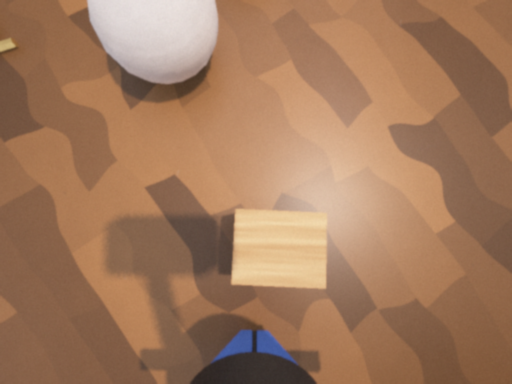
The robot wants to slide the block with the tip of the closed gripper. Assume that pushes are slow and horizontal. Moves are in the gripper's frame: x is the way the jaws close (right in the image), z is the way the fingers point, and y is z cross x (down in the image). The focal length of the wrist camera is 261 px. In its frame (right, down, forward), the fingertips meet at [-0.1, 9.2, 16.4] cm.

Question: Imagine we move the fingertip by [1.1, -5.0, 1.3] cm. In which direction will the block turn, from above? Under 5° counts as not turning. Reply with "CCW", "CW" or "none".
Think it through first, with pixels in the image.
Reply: The push goes from [254, 338] to [271, 255].
In the image, it goes mostly up.
The center of mass is at [276, 244].
The push's line passes through the center of mass.
Pushing up, through the center of mass, slides it with almost no turn.
Answer: none
